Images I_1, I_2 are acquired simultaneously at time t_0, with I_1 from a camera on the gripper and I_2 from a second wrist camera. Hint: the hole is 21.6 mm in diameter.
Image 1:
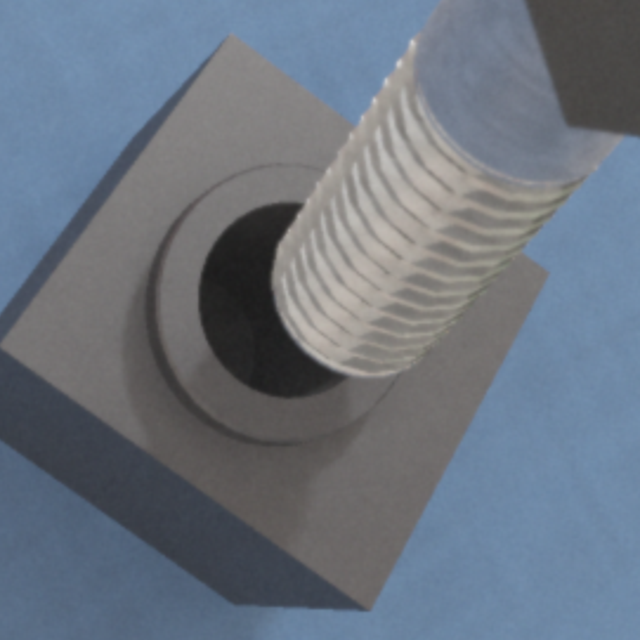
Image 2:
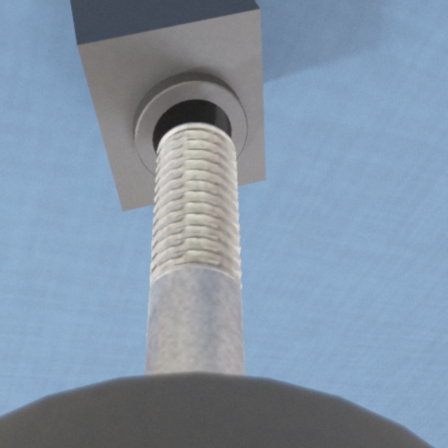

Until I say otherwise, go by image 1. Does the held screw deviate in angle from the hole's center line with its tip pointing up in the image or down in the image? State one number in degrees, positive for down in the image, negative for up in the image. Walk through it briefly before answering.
Tip at (358, 291)
30 mm back along its center line: (465, 154)
If it were straight, that would be at (474, 239)
The difference has a component of 81.5 px up in the image
At about 11.17 px/mm, that's 81.5 / 11.17 = 7.3 mm
Its back end leans asin(7.3 / 30) = 14° that way, so its tip points down in the image
Final answer: +14

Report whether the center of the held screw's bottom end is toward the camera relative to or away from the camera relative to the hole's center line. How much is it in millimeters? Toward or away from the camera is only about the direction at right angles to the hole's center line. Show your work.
Image 1: tip at (358, 291), hole at (292, 297)
Image 2: tip at (196, 152), hole at (192, 137)
Let g be the gap along the axis, d the offset away from image 1's camera, and s the offset downward in image 1
s ≈ 2.4 mm
In image 1 it looks 6.6 mm out along the axis: 0.34 g + 0.94 d - 0.02 s = 6.6
In image 2 it looks 3.6 mm out along the axis: 0.54 g - 0.57 d - 0.62 s = 3.6
Solving: g = 12.2 mm, d = 2.7 mm
Final answer: away, 2.7 mm

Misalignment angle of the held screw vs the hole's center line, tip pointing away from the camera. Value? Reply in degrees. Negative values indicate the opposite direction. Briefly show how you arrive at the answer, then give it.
Tip at (358, 291)
30 mm back along its center line: (465, 154)
If it were straight, that would be at (474, 239)
The difference has a component of 31.9 px away from the camera
At about 9.81 px/mm, that's 31.9 / 9.81 = 3.3 mm
Its back end leans asin(3.3 / 30) = 6° that way, so its tip points toward the camera
Final answer: -6
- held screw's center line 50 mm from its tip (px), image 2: (195, 324)
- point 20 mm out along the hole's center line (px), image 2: (208, 180)
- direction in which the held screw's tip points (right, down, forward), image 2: [-0.01, -0.85, 0.52]
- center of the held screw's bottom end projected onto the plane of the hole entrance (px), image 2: (187, 126)
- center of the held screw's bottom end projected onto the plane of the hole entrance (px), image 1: (320, 308)

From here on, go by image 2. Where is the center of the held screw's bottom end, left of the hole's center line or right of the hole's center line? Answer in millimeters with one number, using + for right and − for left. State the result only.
-0.3

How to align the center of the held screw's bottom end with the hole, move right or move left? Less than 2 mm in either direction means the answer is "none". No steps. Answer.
none
